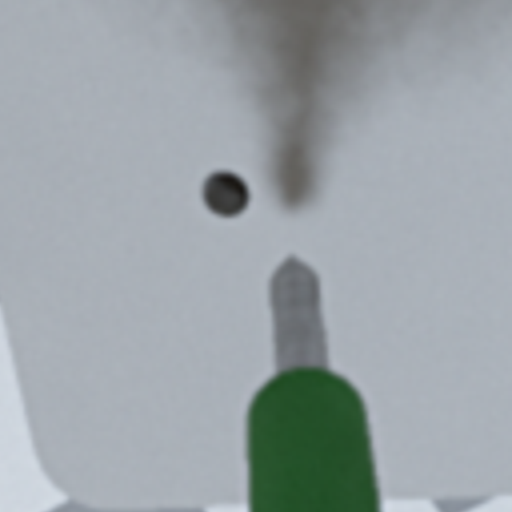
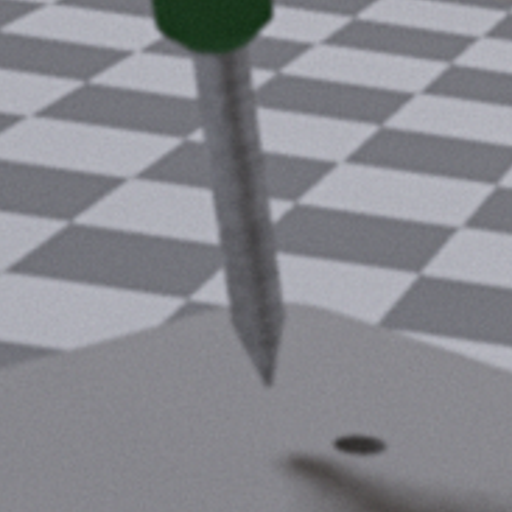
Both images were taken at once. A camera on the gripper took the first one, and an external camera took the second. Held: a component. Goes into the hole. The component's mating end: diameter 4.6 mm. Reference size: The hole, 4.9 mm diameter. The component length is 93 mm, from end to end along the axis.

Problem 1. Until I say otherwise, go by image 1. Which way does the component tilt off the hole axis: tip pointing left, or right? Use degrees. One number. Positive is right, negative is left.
-15.1
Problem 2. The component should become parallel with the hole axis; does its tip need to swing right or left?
Right
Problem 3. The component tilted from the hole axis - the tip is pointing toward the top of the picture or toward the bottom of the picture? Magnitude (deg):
2.6 degrees down
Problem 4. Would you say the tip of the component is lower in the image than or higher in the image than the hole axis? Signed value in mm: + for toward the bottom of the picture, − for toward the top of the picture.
+3.2
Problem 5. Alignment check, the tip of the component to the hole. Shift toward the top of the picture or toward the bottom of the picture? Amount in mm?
3.2 mm up
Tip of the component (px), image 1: (292, 258)
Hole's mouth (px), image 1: (225, 194)
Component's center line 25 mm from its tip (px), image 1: (301, 365)
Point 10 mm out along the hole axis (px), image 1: (197, 232)
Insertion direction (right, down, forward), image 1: [0.26, -0.37, 0.89]
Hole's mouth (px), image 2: (360, 445)
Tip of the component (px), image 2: (268, 385)
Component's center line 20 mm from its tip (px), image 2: (239, 188)
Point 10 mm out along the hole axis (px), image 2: (368, 342)
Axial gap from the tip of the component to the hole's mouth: 6.3 mm
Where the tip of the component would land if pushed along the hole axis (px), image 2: (263, 450)
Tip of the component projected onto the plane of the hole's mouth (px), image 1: (307, 233)
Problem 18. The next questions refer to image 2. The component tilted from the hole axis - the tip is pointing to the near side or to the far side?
Far side
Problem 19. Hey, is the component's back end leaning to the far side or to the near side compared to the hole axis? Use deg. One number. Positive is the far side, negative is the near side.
-11.7
